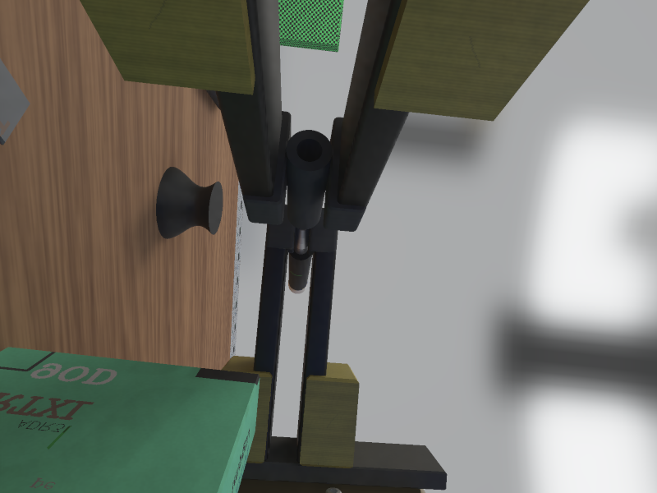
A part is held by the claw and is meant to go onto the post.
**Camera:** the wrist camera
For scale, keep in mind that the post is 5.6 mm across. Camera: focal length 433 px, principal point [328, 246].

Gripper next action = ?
It's lined up and straight, so guide it straight on.
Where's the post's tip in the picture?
[303, 224]
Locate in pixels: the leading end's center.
[304, 214]
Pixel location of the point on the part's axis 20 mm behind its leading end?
[306, 188]
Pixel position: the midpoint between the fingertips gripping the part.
[306, 184]
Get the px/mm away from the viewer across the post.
2.7
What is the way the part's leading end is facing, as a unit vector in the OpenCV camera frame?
[-0.08, 0.29, 0.95]
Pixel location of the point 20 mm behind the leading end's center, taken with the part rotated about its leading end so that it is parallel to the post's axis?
[306, 188]
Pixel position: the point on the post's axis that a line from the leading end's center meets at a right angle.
[303, 214]
